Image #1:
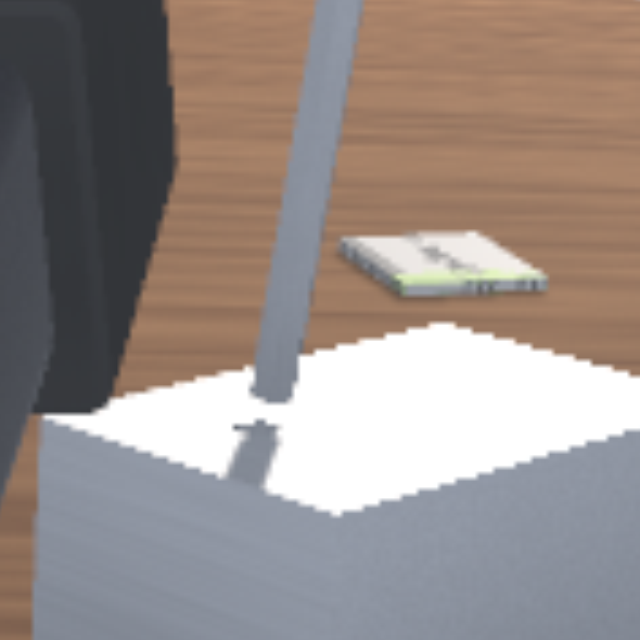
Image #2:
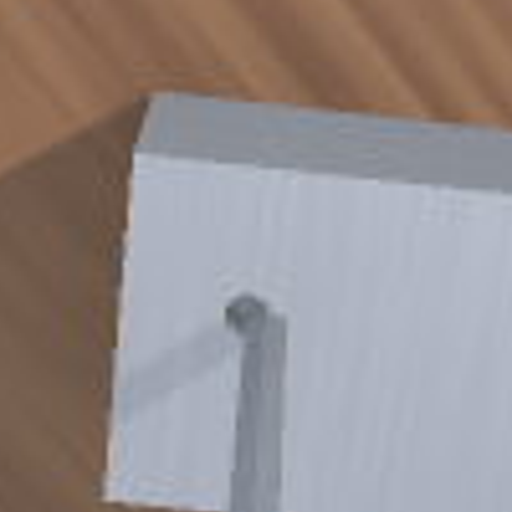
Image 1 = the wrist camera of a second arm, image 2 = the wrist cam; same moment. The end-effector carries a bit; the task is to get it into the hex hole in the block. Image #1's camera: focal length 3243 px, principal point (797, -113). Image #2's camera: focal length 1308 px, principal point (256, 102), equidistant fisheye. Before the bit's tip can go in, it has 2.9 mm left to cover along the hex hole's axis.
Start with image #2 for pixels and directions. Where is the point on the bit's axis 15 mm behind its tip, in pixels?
(260, 412)
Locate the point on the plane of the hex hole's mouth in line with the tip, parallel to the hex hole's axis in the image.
(266, 316)
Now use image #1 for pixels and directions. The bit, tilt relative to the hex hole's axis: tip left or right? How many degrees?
left, 6.3°
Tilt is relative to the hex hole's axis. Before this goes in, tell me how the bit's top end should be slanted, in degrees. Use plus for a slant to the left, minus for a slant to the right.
+6.3°
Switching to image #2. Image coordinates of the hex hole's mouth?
(247, 315)
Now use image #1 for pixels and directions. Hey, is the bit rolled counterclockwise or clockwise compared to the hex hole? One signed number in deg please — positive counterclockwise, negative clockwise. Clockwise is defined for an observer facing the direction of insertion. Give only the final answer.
6.6
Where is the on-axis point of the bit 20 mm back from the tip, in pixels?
(302, 216)
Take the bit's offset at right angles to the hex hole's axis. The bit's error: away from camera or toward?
Away from the camera.
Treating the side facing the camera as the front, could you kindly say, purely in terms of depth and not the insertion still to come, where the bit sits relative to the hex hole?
Behind it
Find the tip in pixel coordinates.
(271, 396)
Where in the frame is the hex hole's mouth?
(256, 427)
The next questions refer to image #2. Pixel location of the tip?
(266, 327)
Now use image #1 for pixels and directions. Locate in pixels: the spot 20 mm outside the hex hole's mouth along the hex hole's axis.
(265, 236)
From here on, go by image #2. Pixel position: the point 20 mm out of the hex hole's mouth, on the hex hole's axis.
(245, 397)
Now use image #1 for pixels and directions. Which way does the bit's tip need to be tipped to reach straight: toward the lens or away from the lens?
Toward the lens, by 8.3°.
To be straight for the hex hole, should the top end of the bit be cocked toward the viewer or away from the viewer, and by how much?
Away from the viewer, 8.3°
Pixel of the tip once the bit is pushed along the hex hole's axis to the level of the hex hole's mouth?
(270, 423)
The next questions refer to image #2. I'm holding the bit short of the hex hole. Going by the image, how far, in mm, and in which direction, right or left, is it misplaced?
2.1 mm, right
